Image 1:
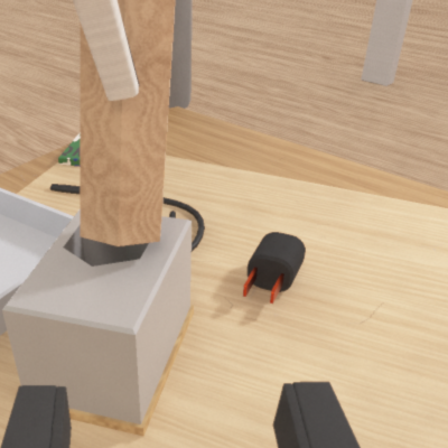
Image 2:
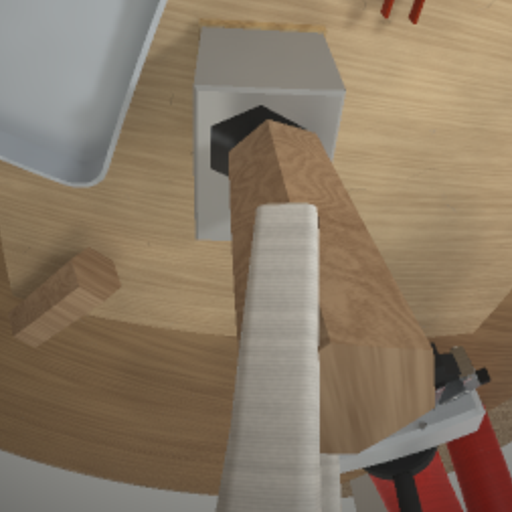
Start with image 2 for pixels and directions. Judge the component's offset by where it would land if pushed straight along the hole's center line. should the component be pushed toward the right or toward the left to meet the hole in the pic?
toward the left

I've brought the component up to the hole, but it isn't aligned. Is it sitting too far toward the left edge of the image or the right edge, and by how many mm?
The right edge, 6.1 mm

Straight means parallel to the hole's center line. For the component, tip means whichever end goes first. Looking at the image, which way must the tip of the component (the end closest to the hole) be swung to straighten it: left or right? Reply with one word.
right

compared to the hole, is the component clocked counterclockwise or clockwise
counterclockwise

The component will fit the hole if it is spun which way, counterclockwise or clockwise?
clockwise

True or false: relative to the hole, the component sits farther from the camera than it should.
True

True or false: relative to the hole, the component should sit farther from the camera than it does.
False

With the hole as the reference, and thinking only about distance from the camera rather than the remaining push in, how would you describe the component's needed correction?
Closer to the camera

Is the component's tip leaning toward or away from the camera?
It's leaning away from the camera.
